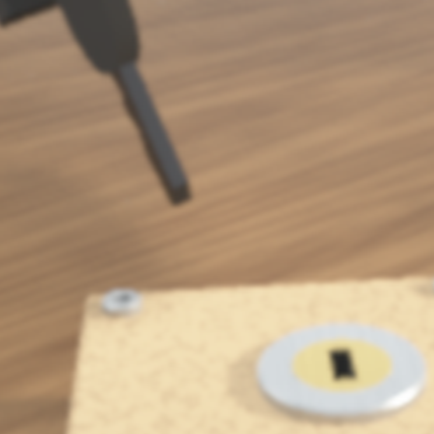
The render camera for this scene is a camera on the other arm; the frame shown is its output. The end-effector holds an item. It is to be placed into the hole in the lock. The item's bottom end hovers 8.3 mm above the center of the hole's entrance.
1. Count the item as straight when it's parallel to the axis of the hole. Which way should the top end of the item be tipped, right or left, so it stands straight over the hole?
It should be tipped right.
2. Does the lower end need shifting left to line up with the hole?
No
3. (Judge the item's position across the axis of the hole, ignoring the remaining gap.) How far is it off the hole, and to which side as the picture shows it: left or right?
22.2 mm to the left
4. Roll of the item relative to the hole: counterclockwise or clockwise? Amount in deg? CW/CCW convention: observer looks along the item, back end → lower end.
Hard to tell from this view: somewhere between 5 deg counterclockwise and 33 deg counterclockwise. A closer look or another angle would help.
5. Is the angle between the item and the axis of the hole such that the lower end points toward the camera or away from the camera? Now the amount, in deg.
Toward, 18 deg
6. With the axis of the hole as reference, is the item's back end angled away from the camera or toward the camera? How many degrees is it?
Away, 18 deg
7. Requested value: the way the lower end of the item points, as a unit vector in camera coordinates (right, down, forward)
[0.38, 0.91, 0.18]
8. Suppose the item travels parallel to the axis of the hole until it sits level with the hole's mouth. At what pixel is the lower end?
(185, 251)
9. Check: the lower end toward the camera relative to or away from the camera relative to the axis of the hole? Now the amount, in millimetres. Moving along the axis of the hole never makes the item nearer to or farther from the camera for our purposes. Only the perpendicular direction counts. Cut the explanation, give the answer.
Away, 36.0 mm
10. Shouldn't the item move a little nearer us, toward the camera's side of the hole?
Yes
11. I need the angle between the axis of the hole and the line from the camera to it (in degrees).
58 deg
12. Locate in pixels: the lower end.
(182, 203)
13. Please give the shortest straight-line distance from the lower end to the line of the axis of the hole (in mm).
42.2 mm
